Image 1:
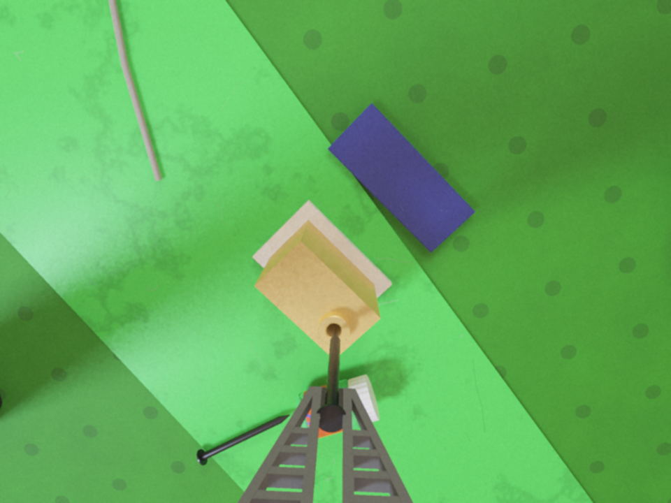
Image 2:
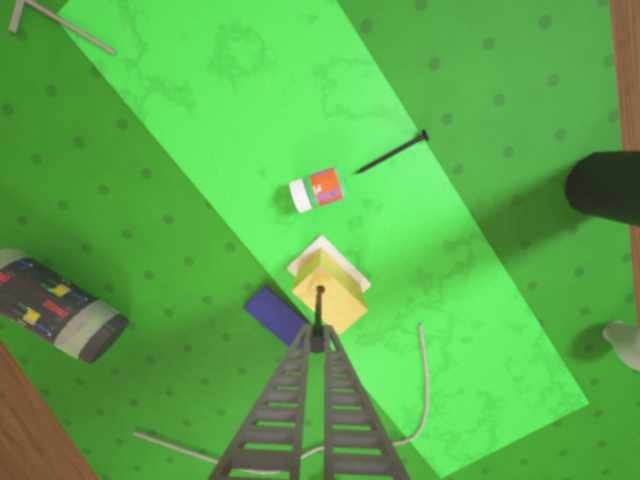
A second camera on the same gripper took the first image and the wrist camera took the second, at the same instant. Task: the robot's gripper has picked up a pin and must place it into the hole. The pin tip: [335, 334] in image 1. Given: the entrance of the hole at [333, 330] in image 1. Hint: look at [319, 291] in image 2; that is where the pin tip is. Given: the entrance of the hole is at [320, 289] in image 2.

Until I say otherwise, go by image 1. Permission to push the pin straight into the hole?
Yes. It's lined up and straight, so push it straight in.
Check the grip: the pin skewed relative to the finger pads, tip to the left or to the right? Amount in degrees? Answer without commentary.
0 degrees
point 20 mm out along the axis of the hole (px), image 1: [333, 348]
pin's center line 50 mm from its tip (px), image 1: [332, 386]
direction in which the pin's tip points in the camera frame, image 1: [0.02, -0.26, 0.97]
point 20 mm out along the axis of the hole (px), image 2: [319, 300]
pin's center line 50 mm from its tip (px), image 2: [318, 324]
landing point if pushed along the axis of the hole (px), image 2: [319, 289]
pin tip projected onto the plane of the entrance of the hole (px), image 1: [335, 330]
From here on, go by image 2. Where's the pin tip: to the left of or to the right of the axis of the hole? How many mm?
left, 1 mm
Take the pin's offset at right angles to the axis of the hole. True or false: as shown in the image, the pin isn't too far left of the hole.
False
